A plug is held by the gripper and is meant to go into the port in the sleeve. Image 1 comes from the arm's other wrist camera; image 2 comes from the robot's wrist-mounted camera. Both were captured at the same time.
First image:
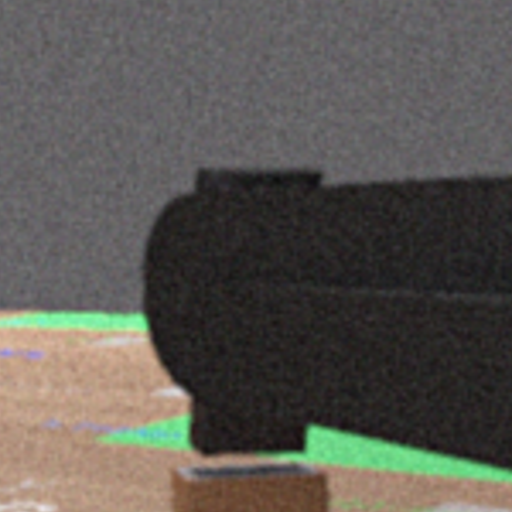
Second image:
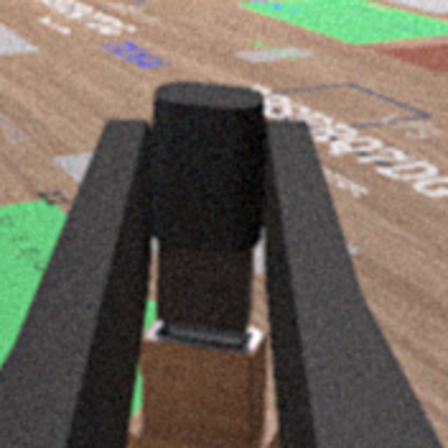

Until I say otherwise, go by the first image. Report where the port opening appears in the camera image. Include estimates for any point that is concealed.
[247, 470]
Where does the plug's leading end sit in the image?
[246, 450]
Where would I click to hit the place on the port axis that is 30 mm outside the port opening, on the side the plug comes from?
[235, 198]
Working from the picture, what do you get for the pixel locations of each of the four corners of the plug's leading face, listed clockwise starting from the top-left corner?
[186, 446], [290, 444], [308, 454], [201, 457]
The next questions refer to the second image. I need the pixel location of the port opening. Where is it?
[203, 334]
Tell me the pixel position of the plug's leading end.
[204, 319]
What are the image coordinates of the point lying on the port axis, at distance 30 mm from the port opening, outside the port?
[202, 111]
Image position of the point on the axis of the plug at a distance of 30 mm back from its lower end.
[209, 101]
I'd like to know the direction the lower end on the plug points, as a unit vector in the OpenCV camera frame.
[-0.03, 0.91, 0.41]
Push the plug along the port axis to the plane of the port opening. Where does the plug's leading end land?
[204, 334]
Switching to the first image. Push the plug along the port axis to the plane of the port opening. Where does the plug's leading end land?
[247, 470]
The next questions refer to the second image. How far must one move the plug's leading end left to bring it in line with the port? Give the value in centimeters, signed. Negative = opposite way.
0.01
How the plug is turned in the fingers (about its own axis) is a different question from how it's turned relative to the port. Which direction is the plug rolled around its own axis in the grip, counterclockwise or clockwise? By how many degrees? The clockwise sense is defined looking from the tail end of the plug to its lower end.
clockwise, 12°
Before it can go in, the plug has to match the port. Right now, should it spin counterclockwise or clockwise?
clockwise
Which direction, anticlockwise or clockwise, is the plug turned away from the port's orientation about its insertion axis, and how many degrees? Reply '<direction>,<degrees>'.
anticlockwise,7
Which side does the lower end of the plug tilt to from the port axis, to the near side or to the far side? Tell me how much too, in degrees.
far side, 6°
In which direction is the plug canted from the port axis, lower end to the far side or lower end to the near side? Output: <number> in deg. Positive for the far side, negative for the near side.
6
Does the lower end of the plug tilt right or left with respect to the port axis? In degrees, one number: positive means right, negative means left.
-1
